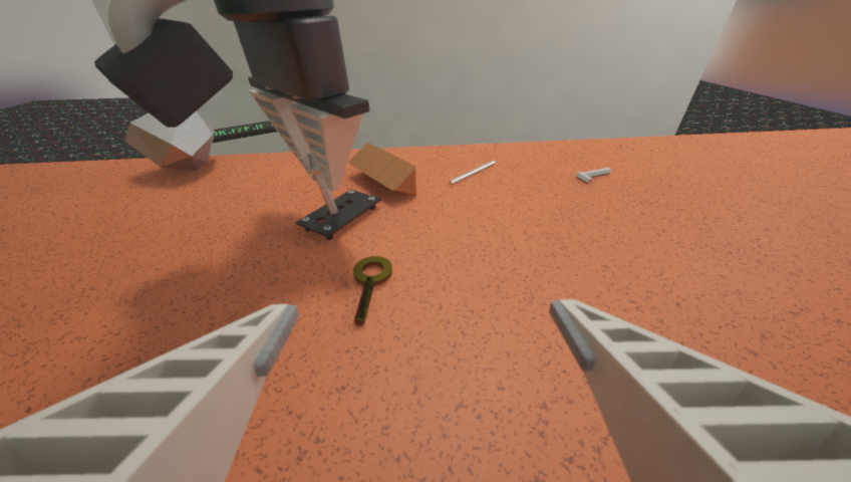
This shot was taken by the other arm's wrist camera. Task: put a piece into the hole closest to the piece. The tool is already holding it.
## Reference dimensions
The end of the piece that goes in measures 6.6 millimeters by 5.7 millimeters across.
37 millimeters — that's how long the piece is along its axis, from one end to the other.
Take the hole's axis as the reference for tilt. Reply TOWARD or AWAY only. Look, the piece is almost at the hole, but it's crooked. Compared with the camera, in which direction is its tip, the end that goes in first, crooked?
TOWARD
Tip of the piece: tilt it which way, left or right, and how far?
9° to the left
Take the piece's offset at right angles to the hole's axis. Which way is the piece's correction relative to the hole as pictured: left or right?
Left
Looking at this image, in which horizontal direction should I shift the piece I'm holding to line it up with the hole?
To the left.
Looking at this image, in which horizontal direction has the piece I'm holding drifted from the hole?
To the right.
